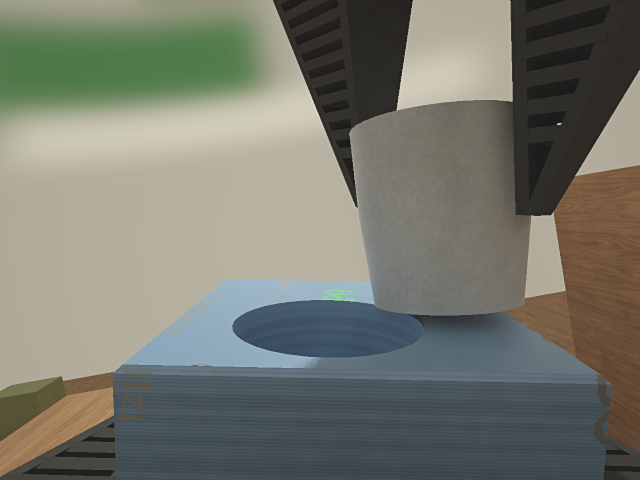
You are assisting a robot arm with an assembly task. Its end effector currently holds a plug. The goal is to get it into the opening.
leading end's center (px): (446, 301)
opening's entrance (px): (327, 322)
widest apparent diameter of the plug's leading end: 150 px
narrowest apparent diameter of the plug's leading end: 24 px
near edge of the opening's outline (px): (310, 356)
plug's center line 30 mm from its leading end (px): (437, 137)
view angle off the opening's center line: 73.2°
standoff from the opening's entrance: 1.7 mm
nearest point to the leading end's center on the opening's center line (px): (327, 312)
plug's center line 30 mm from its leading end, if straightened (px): (453, 134)
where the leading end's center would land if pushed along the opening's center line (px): (445, 310)
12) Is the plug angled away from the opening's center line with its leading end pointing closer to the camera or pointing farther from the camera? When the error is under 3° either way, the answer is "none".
closer
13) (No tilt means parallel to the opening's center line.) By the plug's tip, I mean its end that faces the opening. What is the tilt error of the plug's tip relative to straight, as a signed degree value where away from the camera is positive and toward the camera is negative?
-4.6°
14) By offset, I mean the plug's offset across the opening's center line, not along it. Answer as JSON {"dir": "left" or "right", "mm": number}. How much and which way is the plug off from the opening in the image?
{"dir": "right", "mm": 20.1}
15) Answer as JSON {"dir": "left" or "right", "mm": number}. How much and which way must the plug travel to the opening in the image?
{"dir": "left", "mm": 20.1}
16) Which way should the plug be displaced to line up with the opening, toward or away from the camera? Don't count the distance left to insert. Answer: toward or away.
toward
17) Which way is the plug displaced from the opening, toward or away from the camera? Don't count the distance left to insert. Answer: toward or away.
away
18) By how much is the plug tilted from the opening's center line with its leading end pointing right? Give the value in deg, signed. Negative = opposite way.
4.8
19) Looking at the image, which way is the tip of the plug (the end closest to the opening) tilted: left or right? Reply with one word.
right
